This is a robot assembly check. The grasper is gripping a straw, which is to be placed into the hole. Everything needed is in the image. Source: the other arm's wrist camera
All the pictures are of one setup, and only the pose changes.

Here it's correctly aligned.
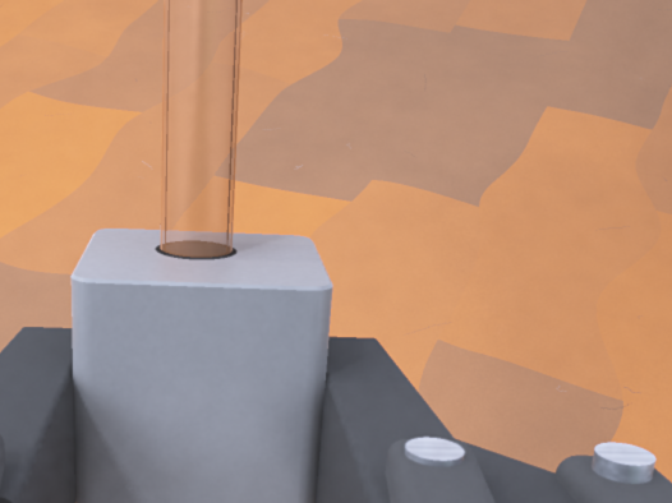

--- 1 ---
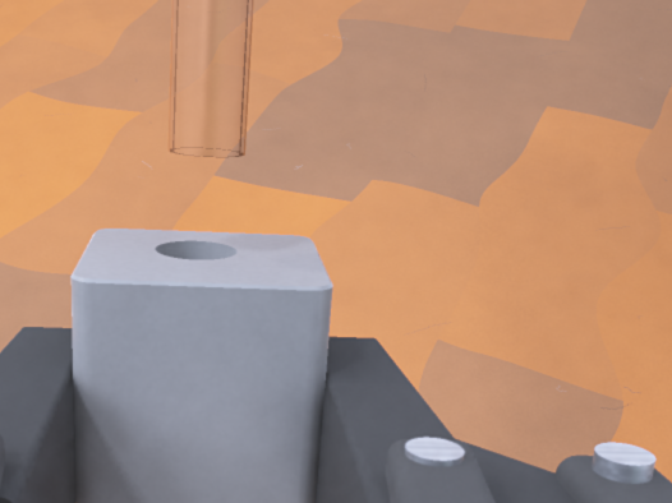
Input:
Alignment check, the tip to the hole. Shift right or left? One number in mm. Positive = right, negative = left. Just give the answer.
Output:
-0.8
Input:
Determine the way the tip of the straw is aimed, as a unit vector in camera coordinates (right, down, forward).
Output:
[-0.06, 0.94, 0.34]

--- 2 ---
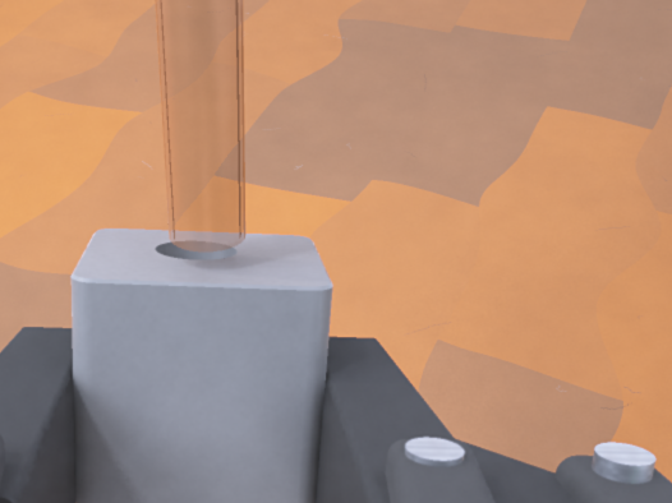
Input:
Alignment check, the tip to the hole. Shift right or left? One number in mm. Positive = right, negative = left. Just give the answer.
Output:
-1.2
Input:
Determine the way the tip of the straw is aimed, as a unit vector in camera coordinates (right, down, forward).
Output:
[0.01, 0.83, 0.56]

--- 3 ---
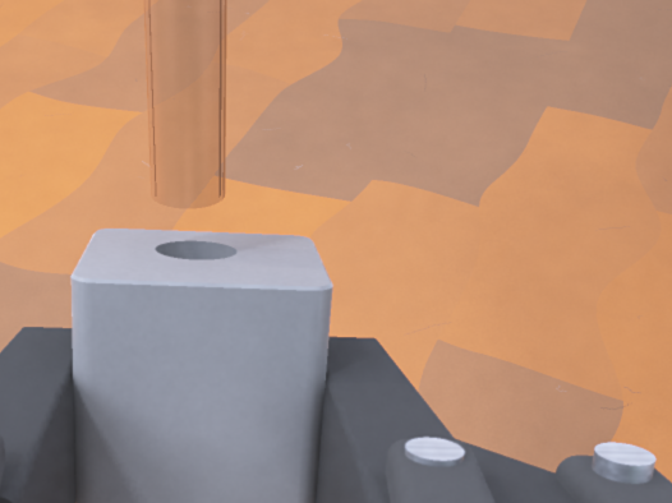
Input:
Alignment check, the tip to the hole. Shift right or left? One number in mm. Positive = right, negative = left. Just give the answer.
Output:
1.1
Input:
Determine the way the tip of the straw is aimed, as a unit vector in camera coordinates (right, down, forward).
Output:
[-0.02, 0.83, 0.55]

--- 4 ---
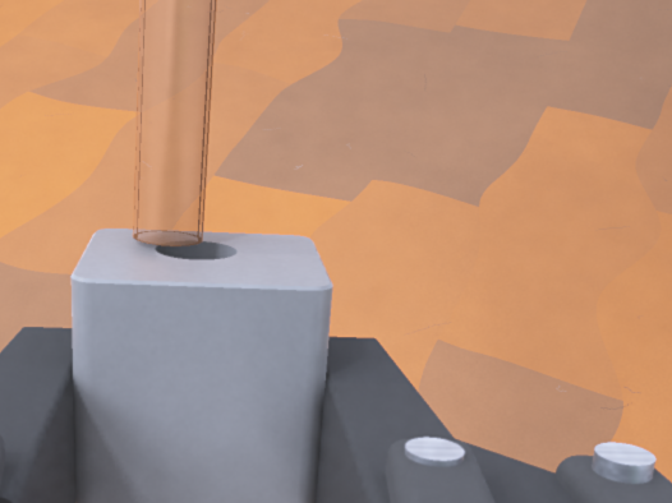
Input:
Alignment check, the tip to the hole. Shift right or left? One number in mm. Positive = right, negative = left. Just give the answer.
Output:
3.3
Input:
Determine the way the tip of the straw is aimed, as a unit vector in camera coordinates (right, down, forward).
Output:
[-0.07, 0.94, 0.35]

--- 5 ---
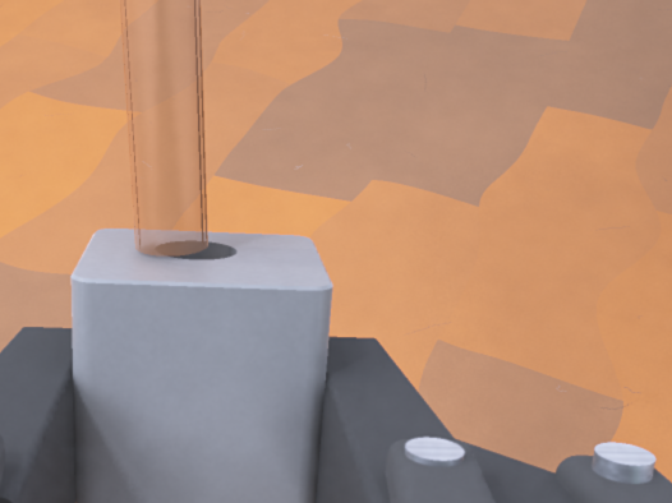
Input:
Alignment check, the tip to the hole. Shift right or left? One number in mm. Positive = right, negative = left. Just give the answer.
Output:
2.7
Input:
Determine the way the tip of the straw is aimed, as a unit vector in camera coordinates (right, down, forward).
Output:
[0.01, 0.91, 0.41]

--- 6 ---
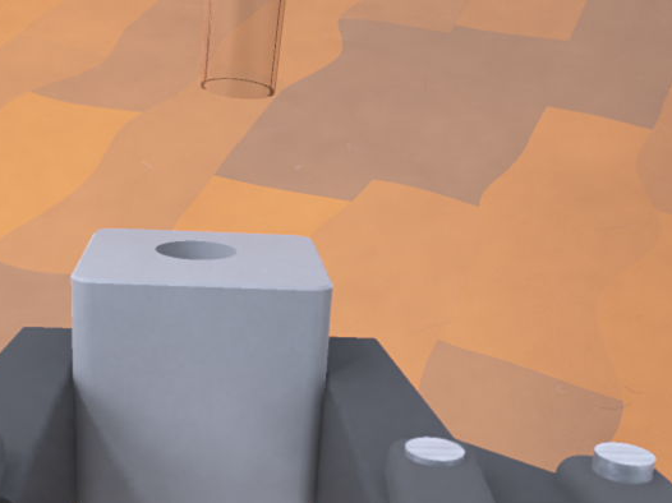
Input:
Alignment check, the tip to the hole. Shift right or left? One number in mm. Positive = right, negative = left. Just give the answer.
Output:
-3.9
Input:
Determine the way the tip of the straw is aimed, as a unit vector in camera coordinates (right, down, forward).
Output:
[-0.10, 0.85, 0.51]

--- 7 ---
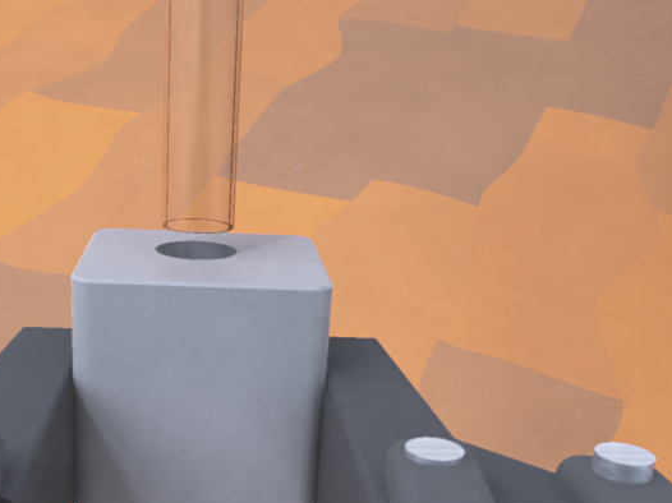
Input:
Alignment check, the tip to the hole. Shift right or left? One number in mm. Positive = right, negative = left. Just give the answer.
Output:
-0.1
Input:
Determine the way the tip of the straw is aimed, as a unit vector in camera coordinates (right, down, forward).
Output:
[-0.05, 0.93, 0.35]
